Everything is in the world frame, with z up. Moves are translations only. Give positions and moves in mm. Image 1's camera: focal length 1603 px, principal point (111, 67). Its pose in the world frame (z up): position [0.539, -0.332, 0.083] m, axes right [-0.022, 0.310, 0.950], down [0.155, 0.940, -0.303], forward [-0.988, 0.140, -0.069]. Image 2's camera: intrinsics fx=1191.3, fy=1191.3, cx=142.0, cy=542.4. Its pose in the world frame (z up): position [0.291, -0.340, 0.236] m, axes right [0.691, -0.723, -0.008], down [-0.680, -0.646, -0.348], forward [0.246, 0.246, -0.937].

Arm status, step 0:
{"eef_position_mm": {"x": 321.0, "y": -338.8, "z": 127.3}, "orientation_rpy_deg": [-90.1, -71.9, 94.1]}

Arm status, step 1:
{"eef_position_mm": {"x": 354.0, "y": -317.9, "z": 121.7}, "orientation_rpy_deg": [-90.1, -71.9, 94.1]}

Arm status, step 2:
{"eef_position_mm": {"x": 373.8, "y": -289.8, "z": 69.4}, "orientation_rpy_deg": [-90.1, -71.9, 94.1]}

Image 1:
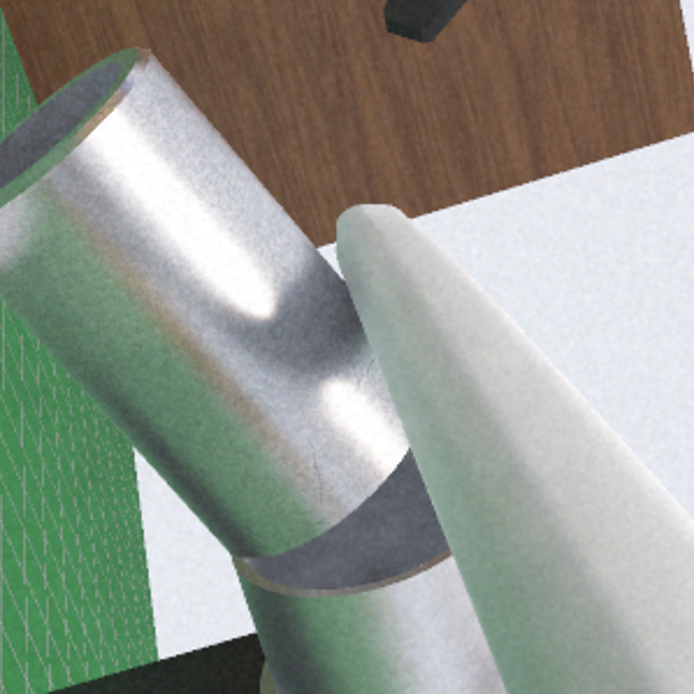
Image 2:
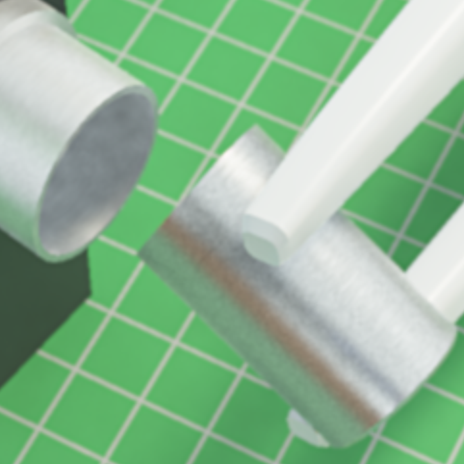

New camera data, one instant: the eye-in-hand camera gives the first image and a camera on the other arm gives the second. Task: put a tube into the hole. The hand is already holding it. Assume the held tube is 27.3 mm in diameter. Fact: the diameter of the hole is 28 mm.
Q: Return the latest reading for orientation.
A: [-90.1, -71.9, 94.1]

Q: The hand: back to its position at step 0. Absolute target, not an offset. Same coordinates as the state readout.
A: {"x": 321.0, "y": -338.8, "z": 127.3}
